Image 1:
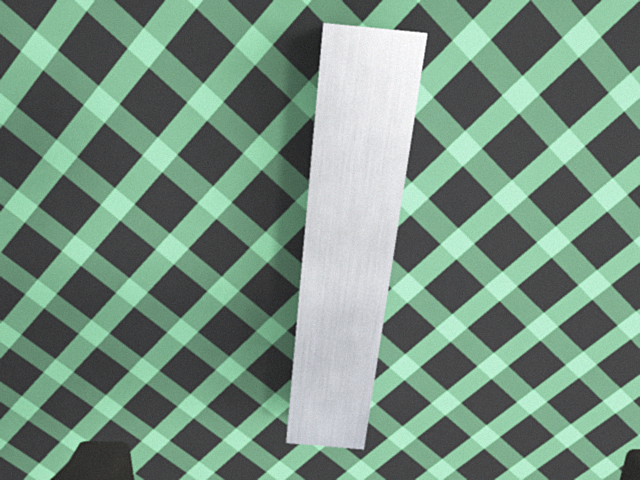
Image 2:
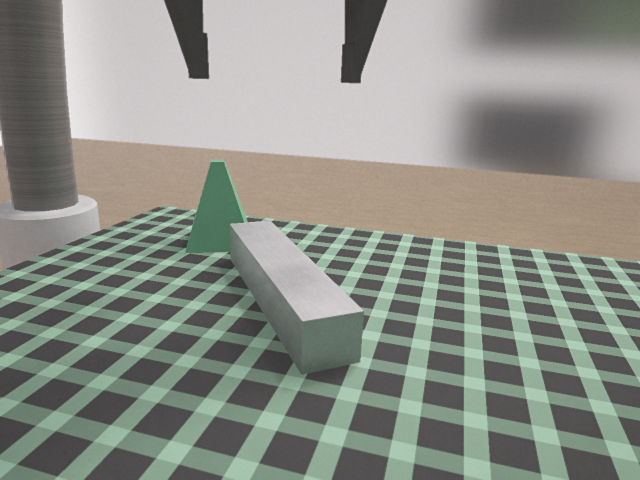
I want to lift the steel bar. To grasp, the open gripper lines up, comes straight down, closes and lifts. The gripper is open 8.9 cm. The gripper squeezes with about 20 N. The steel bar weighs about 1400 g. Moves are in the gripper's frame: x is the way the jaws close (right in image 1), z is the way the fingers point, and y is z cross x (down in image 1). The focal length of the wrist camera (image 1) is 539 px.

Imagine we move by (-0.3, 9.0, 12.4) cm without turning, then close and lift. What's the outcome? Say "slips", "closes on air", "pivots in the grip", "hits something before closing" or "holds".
pivots in the grip

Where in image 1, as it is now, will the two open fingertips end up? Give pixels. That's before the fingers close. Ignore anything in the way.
(240, 420) and (435, 423)

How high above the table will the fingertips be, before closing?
1.9 cm

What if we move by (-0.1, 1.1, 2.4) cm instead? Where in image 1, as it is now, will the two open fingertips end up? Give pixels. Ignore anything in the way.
(167, 426) and (550, 431)

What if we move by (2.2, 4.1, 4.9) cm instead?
(278, 455) and (580, 460)
